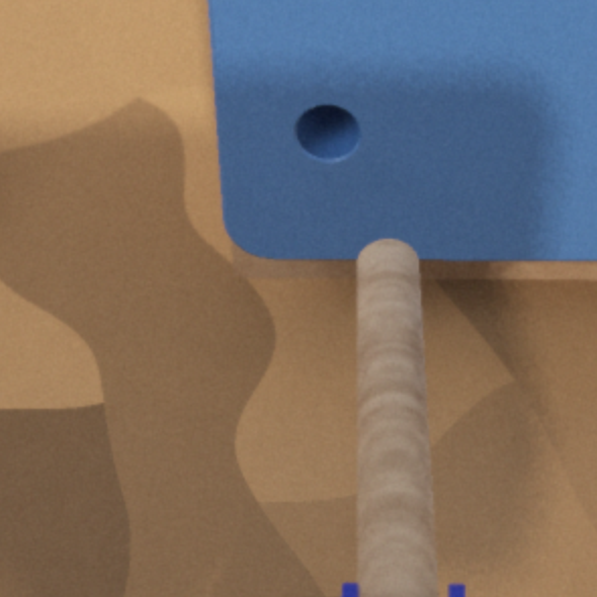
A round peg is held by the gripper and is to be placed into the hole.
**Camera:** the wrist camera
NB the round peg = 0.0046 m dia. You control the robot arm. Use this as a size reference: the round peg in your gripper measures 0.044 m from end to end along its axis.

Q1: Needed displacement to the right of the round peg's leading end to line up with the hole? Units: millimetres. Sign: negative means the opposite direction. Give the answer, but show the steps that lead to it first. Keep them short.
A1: Leading end at (387, 264), hole at (327, 133)
Gap along the axis ≈ 16.1 mm
Pushed straight in, it lands at (395, 141)
Its miss has a component of 68.7 px to the right
Scale that way ≈ 12.05 px/mm
Offset = 68.7 / 12.05 = 5.7 mm
Answer: -5.7
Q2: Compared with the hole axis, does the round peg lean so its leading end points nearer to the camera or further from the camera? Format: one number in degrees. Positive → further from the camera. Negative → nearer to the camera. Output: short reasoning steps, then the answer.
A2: If it were straight, the round peg would be seen about 38° from end-on
It's seen about 38° from end-on
Its tail end leans 38 - 38 = 0°
Answer: 0
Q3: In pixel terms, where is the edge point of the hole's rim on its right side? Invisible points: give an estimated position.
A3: (359, 136)
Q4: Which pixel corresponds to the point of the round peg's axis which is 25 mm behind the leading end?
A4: (396, 532)
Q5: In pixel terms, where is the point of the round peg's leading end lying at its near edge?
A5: (390, 239)
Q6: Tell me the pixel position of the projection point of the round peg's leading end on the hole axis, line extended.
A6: (310, 255)
